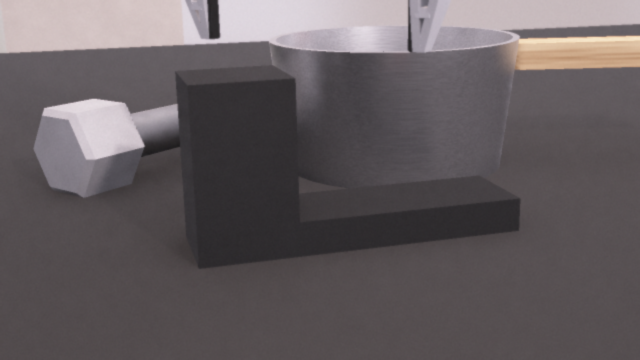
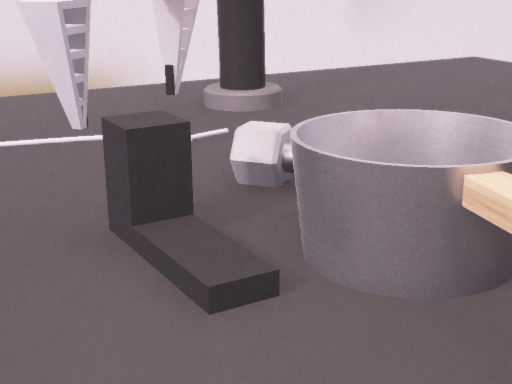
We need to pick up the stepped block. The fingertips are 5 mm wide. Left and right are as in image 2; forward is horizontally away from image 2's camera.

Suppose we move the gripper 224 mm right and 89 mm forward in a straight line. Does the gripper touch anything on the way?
No
